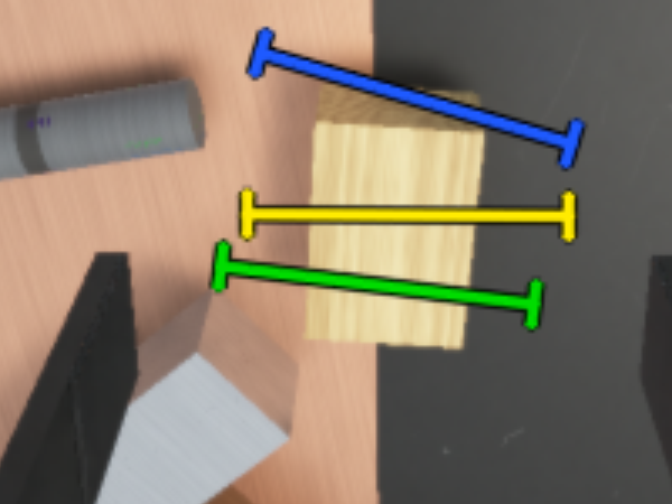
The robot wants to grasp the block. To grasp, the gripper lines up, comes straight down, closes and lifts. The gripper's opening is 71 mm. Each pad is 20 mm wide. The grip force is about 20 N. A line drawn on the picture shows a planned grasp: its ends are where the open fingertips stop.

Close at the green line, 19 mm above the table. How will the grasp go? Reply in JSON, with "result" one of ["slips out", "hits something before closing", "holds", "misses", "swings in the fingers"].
{"result": "holds"}
